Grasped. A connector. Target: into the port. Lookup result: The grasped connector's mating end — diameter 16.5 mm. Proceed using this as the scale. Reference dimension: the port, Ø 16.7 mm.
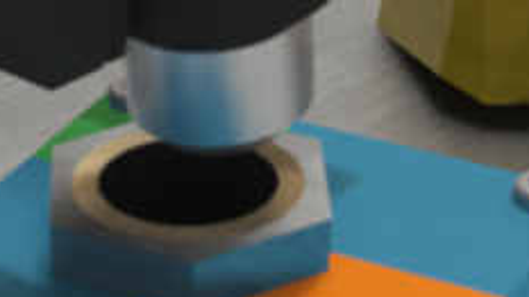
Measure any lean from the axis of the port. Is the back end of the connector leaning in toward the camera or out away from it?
toward
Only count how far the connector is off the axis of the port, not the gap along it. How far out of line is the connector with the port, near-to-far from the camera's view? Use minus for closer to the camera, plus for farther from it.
-2.7 mm
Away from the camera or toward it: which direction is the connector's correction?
Away from the camera.
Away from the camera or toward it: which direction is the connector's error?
Toward the camera.
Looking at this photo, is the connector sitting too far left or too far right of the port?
It's sitting too far right.
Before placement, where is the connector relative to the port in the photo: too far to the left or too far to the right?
It's too far to the right.
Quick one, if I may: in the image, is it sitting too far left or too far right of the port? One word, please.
right
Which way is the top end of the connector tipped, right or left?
It's tipped left.
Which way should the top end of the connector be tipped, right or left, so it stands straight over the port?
It should be tipped right.
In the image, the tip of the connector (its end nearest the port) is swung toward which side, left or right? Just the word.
right
